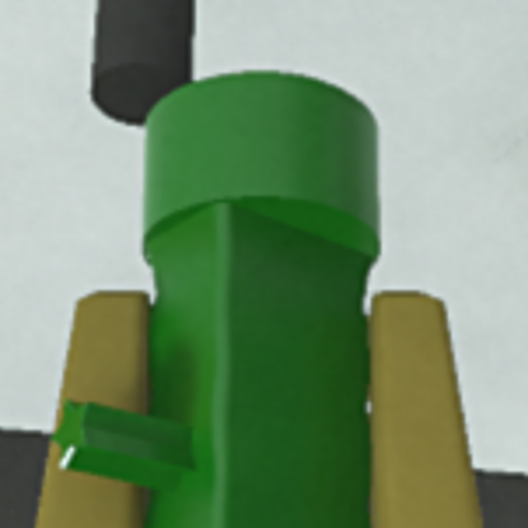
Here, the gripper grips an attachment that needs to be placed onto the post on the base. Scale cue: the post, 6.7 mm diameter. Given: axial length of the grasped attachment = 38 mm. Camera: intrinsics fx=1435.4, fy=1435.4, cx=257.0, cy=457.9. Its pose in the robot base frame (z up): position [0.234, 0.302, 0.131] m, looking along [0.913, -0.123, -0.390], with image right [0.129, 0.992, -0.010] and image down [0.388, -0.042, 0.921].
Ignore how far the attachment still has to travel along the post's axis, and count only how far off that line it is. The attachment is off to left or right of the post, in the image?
Right
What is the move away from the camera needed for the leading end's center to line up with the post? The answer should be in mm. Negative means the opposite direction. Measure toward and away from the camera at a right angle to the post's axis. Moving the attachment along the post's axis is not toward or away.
0
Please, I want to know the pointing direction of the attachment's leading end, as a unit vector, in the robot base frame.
[-0.10, 0.01, -0.99]
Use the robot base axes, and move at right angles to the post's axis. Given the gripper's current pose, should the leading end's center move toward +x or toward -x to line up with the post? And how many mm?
1 mm -x
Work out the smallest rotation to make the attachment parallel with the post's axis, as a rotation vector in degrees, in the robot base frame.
[0, -6, 0]
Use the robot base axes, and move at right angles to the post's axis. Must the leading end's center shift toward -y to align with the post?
Yes
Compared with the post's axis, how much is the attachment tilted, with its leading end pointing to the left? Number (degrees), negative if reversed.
0.6
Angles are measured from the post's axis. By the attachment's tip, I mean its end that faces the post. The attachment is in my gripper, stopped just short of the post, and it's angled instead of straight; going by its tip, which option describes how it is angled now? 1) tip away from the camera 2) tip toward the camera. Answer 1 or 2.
2
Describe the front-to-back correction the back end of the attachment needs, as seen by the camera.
Leaning toward the camera
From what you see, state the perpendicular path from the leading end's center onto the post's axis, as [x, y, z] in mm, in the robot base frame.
[-1.0, -7.8, 0.0]
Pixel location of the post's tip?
[141, 96]
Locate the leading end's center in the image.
[261, 132]
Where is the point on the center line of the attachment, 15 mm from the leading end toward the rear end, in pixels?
[260, 349]
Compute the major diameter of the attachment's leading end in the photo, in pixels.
233
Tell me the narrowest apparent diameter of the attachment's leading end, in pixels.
120
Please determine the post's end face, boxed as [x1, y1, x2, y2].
[90, 63, 192, 127]
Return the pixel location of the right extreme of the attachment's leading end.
[377, 135]
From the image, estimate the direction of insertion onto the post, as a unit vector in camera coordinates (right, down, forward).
[0.01, -0.92, 0.39]
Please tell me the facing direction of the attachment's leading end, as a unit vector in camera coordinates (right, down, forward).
[0.00, -0.96, 0.29]
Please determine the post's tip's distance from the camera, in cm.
9.7 cm
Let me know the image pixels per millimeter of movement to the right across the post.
15.4
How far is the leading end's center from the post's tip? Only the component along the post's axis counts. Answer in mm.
3 mm
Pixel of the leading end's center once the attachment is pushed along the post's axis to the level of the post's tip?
[262, 96]
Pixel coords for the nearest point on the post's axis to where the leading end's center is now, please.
[139, 131]
